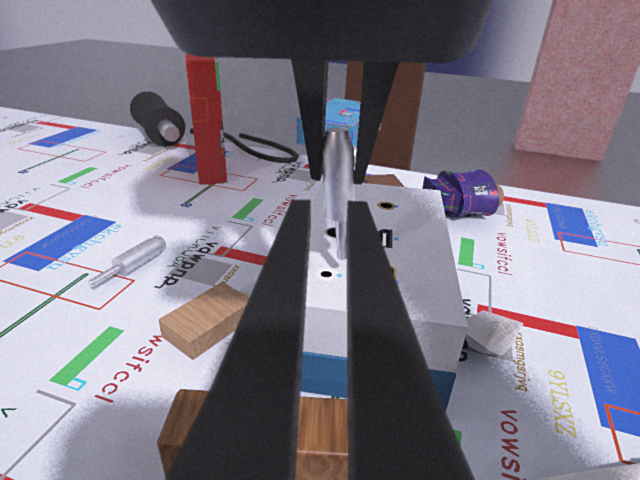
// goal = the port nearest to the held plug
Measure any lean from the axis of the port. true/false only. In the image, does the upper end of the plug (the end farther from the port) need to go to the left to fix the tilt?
false
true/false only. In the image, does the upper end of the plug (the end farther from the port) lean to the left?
true
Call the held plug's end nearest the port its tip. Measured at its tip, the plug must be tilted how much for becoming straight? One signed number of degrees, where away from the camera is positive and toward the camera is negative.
+3°
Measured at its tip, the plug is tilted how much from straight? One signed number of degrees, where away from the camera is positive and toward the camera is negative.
-3°
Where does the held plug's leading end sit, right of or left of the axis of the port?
right
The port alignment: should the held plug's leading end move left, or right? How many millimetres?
6 mm left
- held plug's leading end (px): [342, 258]
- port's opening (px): [326, 274]
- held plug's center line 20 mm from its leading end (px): [340, 209]
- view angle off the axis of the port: 55°
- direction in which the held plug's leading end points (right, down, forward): [0.06, 0.89, 0.46]
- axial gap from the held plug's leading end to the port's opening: 8 mm
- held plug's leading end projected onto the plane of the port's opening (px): [340, 274]
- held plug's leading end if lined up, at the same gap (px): [327, 257]
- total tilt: 7°
